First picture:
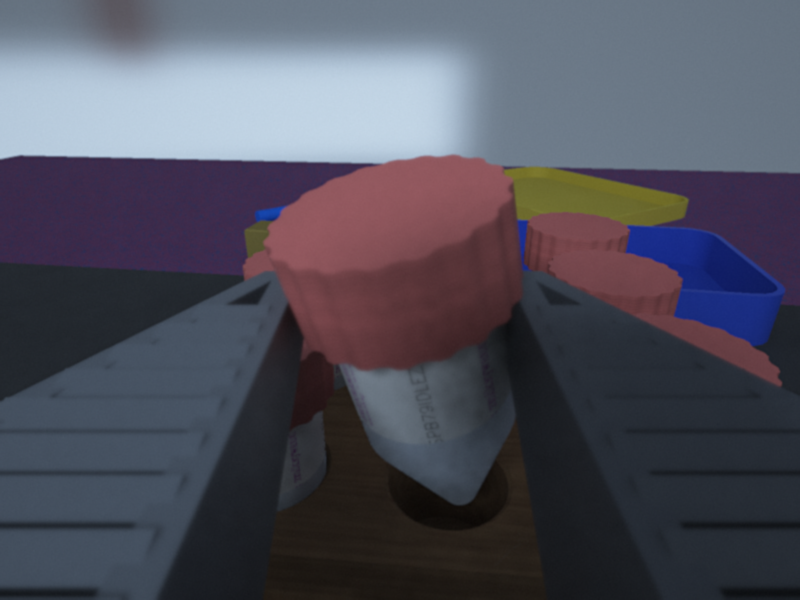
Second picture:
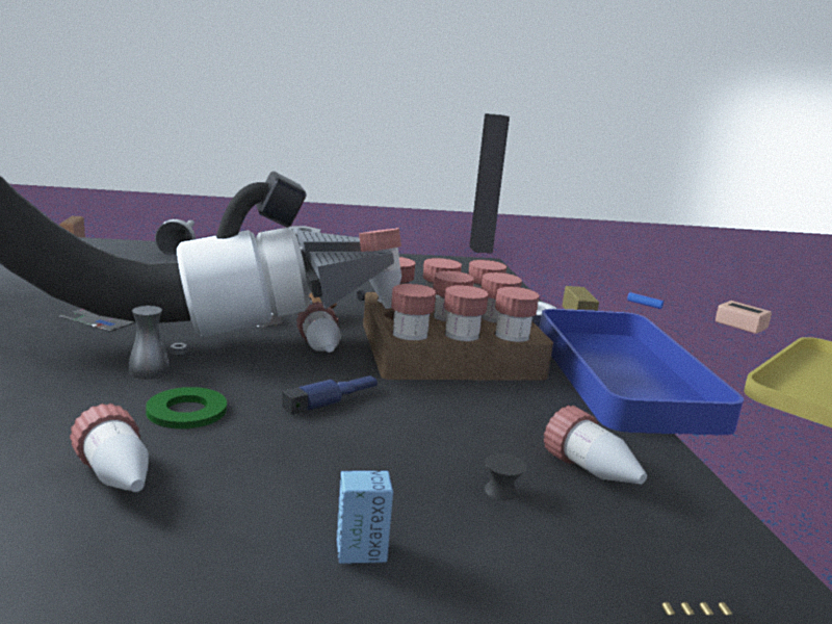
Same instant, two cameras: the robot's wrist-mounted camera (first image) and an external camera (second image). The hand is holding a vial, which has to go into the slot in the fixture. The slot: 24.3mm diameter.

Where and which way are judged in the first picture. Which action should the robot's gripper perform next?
Swing the vial's back end 11° right and 11° to the far side, pivoting on its tip. Shift the vial 2.5 mm left and 9.7 mm to the far side. Then push it straight in.
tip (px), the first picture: (460, 490)
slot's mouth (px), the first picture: (447, 477)
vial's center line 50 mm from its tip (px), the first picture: (397, 249)
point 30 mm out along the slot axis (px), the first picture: (454, 349)
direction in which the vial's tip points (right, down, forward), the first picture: [0.22, 0.81, 0.55]
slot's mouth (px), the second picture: (401, 315)
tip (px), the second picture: (389, 307)
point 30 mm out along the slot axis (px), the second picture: (404, 276)
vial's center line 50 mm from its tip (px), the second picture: (380, 239)
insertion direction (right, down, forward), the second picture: [-0.09, 0.94, 0.32]
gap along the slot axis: 6.8 mm
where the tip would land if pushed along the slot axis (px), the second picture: (388, 316)
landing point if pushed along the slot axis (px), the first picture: (458, 517)
